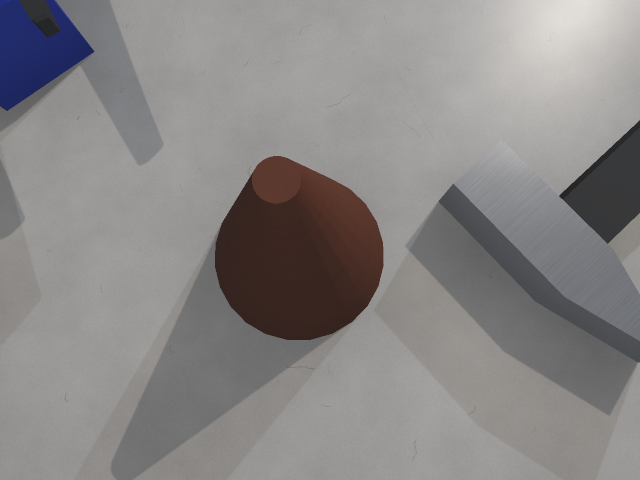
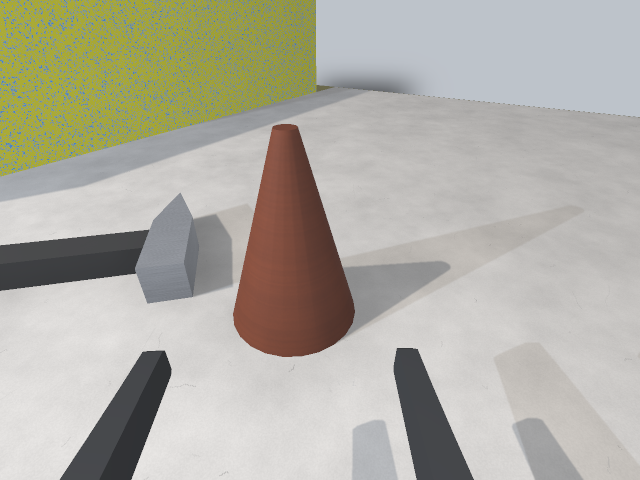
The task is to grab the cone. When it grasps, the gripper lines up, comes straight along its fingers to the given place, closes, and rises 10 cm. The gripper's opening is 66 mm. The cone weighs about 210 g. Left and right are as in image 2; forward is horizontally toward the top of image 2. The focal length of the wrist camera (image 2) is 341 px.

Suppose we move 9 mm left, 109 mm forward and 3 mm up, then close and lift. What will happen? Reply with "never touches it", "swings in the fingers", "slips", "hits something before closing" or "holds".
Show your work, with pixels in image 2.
Open fingertips: (223, 193) and (342, 193)
Their height above the table: 79 mm
Way in: clear.
The fingers overlap it by 25 mm from their tips.
Width at the pads: 36 mm
Once gripped, the pads press on it about 15° from head-on.
Weight: about 210 g
Center of mass: (292, 265)
The pads can hold that.
Answer: holds
